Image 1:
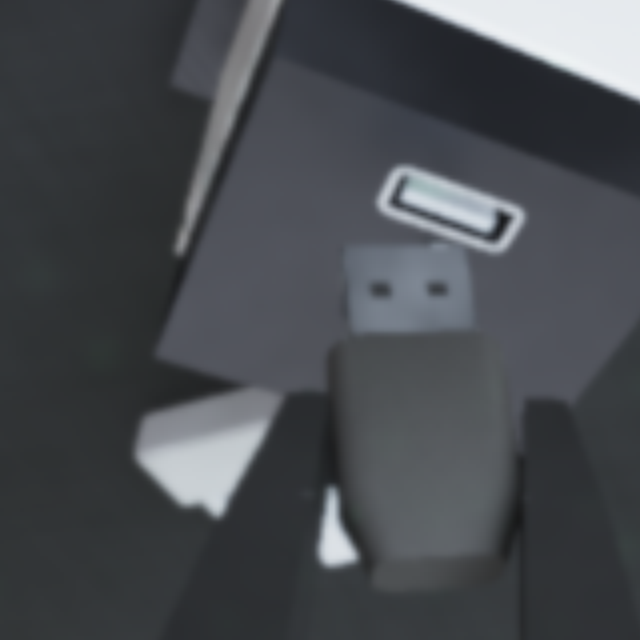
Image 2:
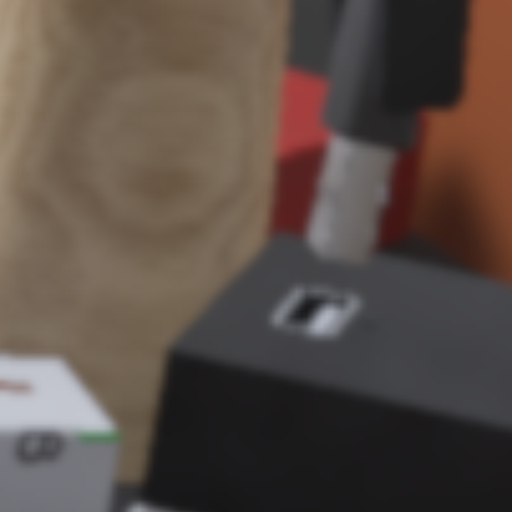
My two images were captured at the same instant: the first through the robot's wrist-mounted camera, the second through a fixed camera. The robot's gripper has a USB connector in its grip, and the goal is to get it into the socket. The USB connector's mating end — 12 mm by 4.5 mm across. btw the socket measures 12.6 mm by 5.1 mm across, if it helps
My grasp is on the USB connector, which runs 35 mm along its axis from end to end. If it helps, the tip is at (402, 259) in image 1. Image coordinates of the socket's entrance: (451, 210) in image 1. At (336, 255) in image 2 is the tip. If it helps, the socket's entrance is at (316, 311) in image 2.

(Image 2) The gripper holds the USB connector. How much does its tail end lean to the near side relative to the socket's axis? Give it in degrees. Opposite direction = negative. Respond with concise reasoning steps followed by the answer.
Tip at (336, 255)
10 mm back along its center line: (359, 157)
If it were straight, that would be at (354, 159)
The difference has a component of 4.7 px to the far side
At about 2.59 px/mm, that's 4.7 / 2.59 = 1.8 mm
Its tail end leans asin(1.8 / 10) = 10° that way, so its tip points to the near side
Final answer: -10

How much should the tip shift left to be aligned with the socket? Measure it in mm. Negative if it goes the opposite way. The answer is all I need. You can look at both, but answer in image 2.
1.0

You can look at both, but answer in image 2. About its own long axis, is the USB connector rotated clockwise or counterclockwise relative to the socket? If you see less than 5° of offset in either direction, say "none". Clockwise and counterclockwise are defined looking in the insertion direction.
Counterclockwise

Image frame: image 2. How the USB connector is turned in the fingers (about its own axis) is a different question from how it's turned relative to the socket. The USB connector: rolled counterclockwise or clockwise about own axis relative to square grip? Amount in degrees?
Clockwise, 6°

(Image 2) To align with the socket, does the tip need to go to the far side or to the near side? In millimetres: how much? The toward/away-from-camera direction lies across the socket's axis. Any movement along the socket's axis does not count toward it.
Far side, 4.2 mm

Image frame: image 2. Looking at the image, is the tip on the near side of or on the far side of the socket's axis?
Near side
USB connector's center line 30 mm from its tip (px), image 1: (433, 525)
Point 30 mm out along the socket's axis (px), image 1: (430, 443)
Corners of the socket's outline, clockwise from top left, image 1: (401, 170), (518, 214), (497, 247), (383, 206)
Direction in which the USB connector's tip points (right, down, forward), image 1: [-0.14, -0.83, 0.54]
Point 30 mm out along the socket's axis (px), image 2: (369, 26)
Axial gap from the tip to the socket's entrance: 7.4 mm
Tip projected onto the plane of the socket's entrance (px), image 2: (323, 325)
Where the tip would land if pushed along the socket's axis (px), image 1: (408, 207)
